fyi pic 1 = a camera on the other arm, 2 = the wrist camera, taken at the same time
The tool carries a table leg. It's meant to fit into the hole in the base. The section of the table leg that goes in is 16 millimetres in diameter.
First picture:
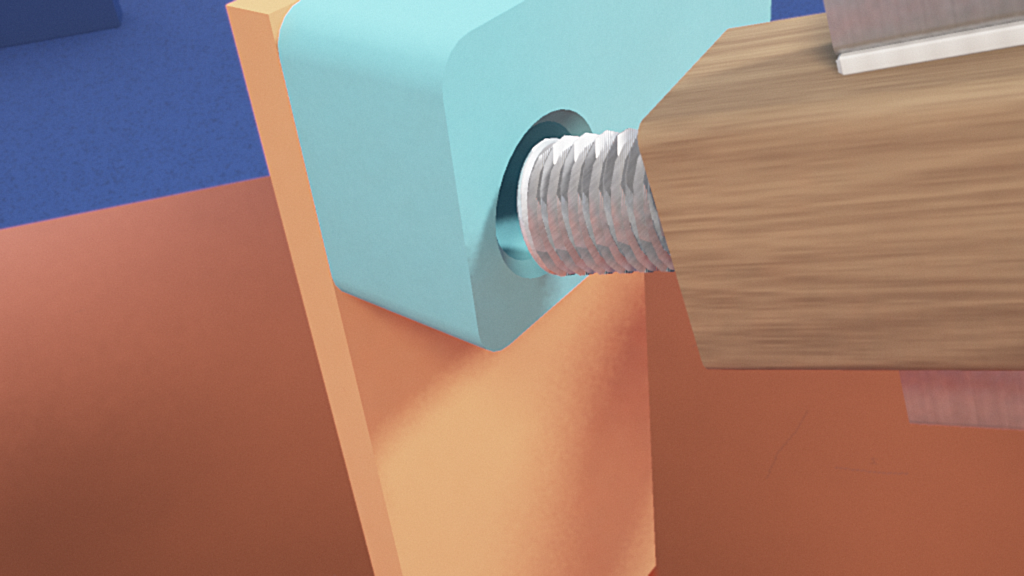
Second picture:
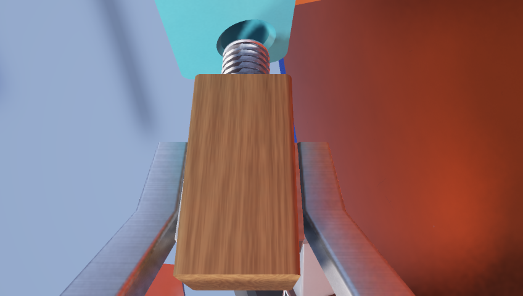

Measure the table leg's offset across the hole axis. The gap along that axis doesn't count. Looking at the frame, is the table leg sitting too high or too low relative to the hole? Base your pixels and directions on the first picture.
Too low

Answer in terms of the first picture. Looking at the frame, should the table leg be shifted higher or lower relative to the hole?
Higher

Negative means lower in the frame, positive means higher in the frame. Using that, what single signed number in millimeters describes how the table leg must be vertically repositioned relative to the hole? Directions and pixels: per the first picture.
+1 mm

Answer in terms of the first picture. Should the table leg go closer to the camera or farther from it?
Farther

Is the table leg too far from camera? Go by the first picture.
No

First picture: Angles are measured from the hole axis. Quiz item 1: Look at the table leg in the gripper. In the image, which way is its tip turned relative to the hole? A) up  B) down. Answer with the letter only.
B
